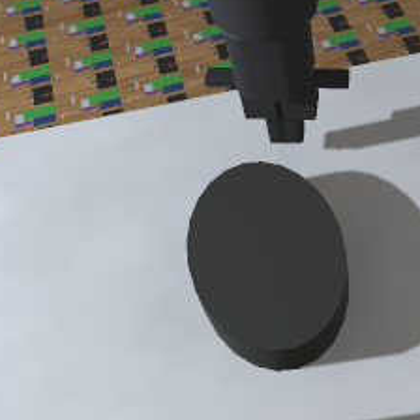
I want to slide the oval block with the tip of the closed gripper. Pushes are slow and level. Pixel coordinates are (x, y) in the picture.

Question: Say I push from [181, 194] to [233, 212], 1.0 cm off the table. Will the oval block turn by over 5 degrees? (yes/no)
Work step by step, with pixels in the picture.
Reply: In the picture, it goes mostly right.
The center of mass is at [268, 258].
The push's line passes above the center of mass.
Pushing right, above the center of mass, turns it clockwise.
Answer: yes
